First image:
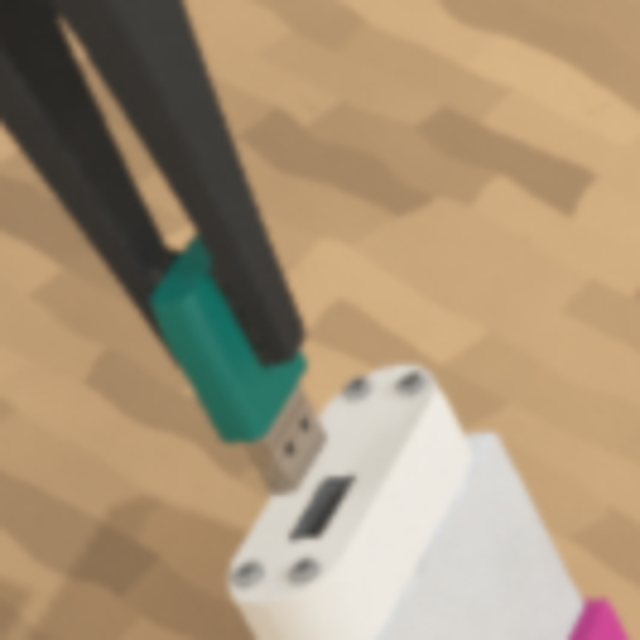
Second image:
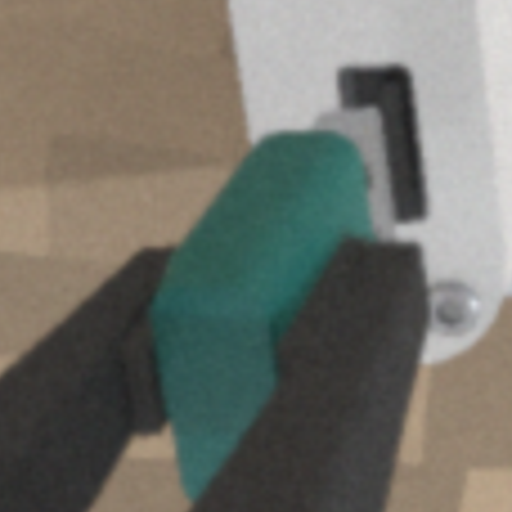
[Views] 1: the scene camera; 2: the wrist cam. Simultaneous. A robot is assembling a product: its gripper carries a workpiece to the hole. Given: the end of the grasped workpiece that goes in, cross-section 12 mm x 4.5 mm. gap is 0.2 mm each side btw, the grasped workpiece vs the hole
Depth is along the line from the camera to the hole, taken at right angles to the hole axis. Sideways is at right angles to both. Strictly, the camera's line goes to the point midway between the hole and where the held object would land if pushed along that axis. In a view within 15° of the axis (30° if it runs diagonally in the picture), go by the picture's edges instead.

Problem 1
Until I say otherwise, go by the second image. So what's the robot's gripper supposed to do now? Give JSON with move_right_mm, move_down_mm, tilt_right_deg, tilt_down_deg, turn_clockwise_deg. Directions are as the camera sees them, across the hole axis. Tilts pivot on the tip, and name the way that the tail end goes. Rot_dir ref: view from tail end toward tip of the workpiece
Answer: {"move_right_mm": 0.0, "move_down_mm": 0.0, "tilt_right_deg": 0, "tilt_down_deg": 0, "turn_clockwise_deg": 0}

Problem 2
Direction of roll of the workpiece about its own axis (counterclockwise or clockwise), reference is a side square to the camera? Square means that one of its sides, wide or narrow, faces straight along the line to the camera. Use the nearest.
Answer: Counterclockwise
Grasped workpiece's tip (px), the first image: [300, 467]
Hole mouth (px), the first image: [322, 507]
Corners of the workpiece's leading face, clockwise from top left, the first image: [304, 440], [330, 438], [296, 494], [270, 496]
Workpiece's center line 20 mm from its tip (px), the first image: [242, 360]
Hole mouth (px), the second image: [383, 145]
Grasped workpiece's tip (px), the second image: [360, 181]
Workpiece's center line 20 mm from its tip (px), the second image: [292, 290]
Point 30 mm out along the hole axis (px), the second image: [284, 304]
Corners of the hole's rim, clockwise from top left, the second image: [342, 71], [405, 70], [424, 216], [362, 218]
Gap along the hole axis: 7.7 mm
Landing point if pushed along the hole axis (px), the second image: [383, 145]
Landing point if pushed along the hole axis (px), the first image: [322, 507]
